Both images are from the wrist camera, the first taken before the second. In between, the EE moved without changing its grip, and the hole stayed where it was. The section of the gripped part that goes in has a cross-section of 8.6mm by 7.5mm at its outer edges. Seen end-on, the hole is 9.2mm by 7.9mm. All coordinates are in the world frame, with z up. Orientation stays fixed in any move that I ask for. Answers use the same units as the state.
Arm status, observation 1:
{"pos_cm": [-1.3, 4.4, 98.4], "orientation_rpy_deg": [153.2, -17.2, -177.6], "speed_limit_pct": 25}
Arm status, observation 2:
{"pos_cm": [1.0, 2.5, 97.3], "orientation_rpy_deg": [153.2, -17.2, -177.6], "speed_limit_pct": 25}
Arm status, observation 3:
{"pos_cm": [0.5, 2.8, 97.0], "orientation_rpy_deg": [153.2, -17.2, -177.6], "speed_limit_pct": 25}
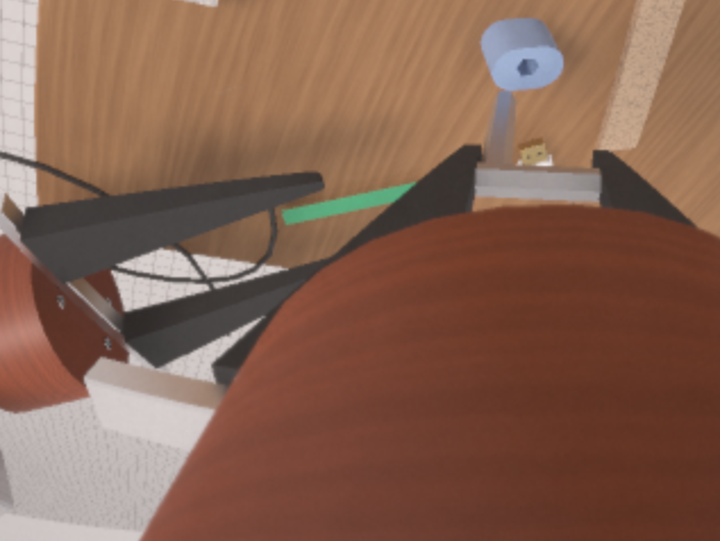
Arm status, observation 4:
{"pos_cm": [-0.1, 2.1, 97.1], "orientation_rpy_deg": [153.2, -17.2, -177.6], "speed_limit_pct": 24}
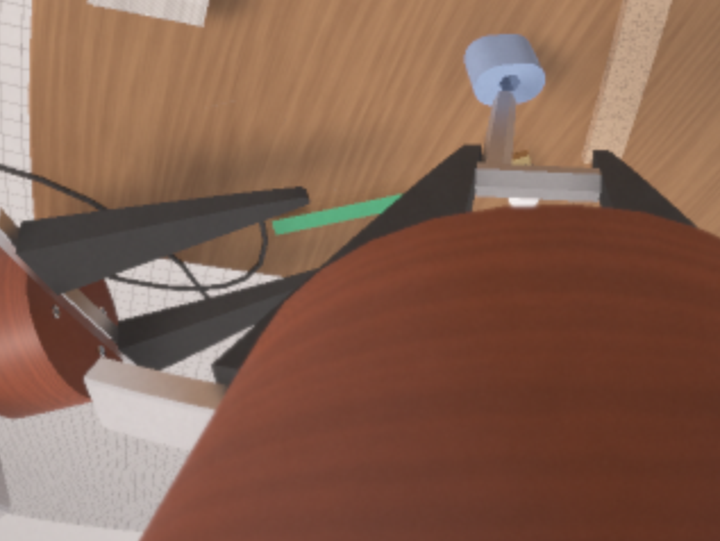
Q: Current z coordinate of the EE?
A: 97.1
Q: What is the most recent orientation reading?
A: [153.2, -17.2, -177.6]
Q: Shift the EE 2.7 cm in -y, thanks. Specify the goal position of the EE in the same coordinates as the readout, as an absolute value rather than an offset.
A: [-0.1, -0.6, 97.1]
